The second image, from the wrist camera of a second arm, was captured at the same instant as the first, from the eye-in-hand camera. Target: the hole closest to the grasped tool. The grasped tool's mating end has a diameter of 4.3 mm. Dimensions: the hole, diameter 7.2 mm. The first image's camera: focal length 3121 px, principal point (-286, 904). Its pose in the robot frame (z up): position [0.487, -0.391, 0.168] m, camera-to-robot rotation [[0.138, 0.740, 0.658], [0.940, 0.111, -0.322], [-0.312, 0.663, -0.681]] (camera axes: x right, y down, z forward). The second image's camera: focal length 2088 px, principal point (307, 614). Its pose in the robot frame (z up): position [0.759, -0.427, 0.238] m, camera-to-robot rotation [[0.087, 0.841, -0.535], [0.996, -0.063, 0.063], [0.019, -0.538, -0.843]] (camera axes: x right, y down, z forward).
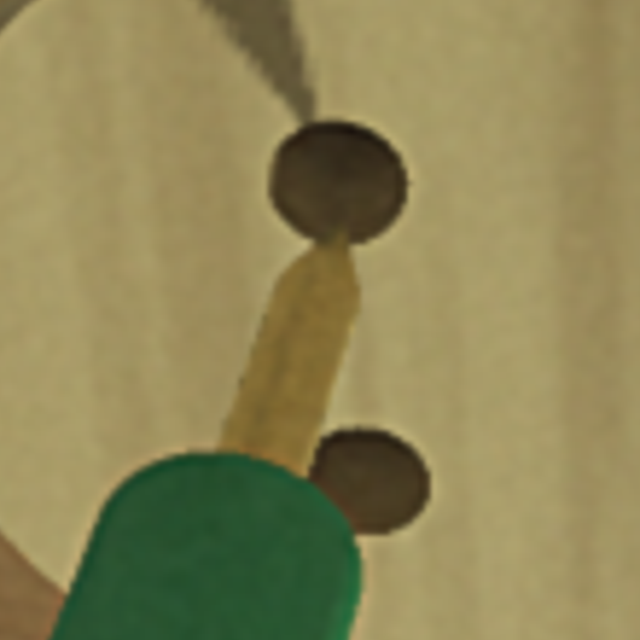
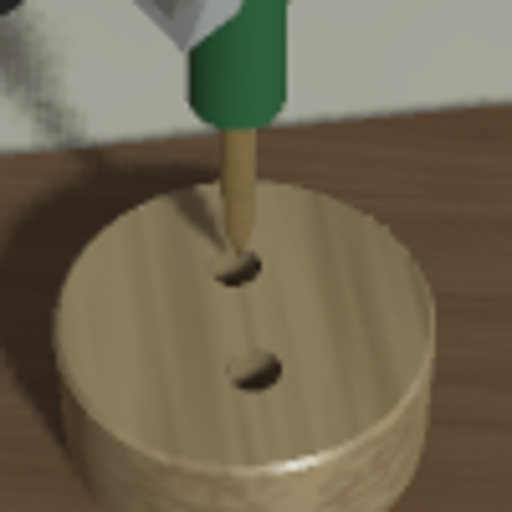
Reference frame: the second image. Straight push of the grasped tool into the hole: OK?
Yes. It's lined up and straight, so slide it straight in.
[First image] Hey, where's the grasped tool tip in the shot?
(340, 228)
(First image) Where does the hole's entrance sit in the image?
(337, 184)
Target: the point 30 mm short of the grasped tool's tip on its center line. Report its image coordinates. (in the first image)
(219, 583)
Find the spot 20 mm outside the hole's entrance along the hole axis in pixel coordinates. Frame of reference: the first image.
(260, 402)
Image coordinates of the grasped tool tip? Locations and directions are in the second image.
(239, 256)
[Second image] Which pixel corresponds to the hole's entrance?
(233, 265)
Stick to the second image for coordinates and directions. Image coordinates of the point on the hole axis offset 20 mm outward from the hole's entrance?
(232, 158)
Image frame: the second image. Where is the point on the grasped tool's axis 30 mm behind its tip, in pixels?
(236, 86)
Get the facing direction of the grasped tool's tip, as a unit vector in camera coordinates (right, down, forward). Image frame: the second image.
[-0.02, 0.54, 0.84]
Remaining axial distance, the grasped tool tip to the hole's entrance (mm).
2.8 mm
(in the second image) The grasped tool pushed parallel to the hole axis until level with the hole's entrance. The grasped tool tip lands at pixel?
(239, 270)
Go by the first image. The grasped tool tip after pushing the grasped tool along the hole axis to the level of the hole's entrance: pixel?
(350, 199)
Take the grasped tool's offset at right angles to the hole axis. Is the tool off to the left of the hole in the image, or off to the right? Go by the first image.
It's off to the right.
